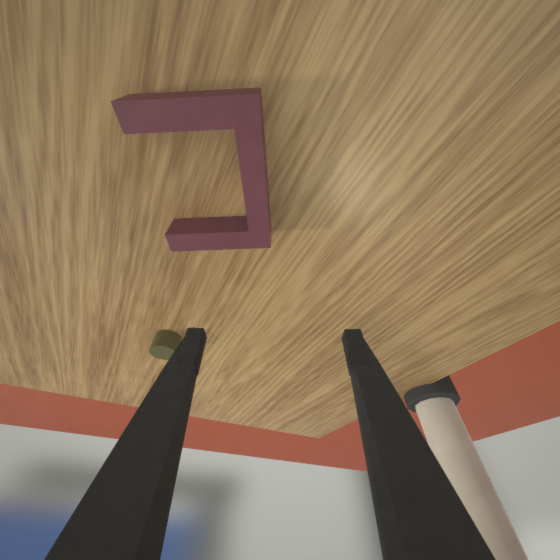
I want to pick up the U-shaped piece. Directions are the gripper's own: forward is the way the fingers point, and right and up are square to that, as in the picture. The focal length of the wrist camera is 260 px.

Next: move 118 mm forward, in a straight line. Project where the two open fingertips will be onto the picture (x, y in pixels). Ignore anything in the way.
(235, 209) and (315, 210)

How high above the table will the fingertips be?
15 mm

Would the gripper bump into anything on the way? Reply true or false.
false

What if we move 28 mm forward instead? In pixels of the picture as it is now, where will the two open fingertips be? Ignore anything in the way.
(216, 289) and (333, 290)

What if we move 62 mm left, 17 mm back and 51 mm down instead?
(102, 413) and (220, 413)
